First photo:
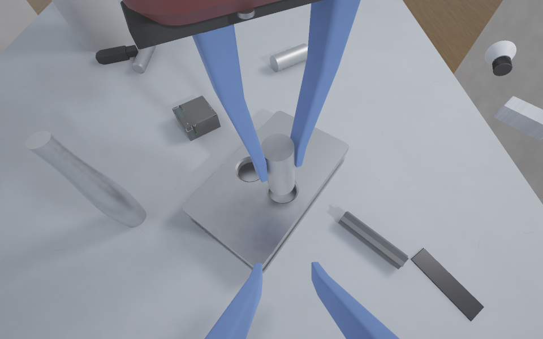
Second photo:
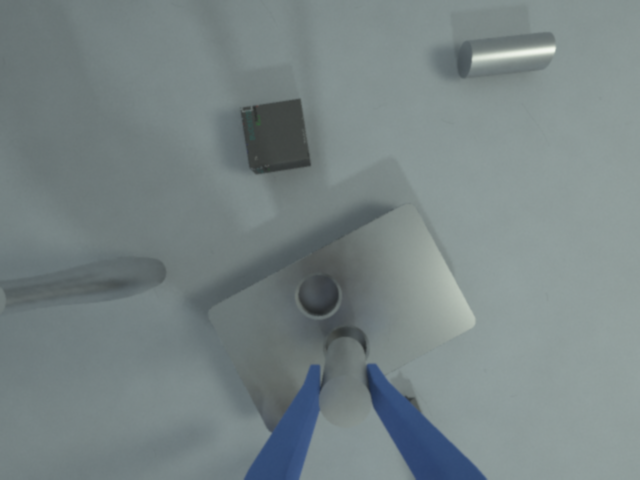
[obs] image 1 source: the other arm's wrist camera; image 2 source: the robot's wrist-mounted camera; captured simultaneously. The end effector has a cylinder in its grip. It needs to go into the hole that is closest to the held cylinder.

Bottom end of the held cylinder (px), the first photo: (281, 183)
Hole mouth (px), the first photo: (282, 188)
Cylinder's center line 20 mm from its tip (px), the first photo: (279, 170)
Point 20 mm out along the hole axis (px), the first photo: (282, 176)
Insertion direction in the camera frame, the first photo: [0.03, 0.55, 0.84]
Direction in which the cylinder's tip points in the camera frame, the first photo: [0.08, 0.50, 0.86]
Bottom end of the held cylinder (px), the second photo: (345, 355)
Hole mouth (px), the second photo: (346, 348)
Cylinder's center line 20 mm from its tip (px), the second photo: (345, 371)
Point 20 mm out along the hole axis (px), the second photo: (349, 360)
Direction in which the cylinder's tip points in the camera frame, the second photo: [0.07, -0.02, 1.00]
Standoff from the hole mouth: 11.3 mm
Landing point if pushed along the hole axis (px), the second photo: (344, 349)
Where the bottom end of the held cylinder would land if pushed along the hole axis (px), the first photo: (281, 190)
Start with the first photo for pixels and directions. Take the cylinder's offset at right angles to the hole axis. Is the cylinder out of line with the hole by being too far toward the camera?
Yes
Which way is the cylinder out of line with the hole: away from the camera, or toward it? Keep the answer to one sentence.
It is out of line toward the camera.
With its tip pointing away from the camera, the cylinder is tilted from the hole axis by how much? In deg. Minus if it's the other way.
4
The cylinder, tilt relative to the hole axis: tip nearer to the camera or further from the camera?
Further
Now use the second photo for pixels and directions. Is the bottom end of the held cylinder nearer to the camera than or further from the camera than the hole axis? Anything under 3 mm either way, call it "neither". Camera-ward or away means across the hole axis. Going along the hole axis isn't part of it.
neither
